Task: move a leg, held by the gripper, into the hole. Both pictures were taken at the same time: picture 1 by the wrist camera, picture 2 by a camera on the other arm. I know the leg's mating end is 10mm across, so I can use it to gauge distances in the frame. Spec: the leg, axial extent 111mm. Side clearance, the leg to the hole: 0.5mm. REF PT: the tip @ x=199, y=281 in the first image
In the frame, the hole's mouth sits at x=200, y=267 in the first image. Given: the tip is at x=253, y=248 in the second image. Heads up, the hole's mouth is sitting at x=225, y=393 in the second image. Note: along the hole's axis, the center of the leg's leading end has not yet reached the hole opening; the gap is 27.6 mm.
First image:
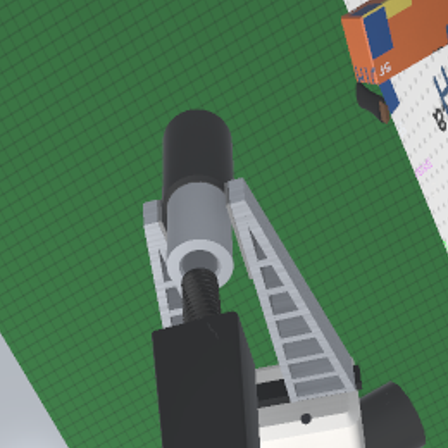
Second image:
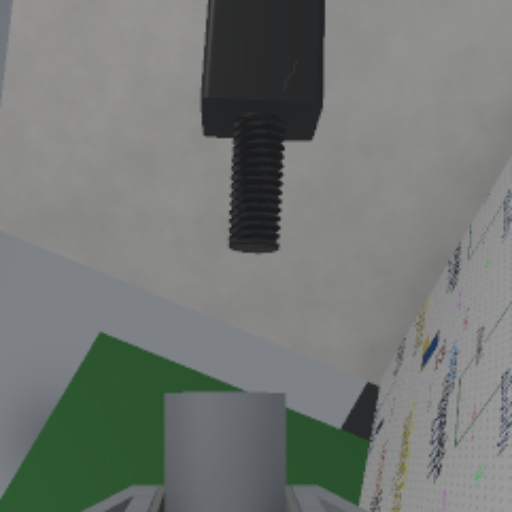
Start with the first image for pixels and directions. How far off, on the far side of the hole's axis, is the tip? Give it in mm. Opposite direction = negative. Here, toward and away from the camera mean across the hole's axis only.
-20.8

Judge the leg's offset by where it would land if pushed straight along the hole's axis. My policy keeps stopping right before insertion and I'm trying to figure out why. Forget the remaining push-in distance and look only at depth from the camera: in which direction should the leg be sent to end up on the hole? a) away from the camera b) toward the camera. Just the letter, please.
a

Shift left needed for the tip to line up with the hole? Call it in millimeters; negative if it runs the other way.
-0.2

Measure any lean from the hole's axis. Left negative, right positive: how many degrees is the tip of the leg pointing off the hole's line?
-3°

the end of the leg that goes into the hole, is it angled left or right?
left
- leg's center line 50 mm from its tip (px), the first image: x=212, y=441
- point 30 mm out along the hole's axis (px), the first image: x=201, y=344
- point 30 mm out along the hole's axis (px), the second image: x=225, y=209
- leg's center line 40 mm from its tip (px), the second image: x=264, y=25
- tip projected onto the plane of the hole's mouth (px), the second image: x=253, y=397
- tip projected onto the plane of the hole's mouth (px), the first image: x=198, y=207
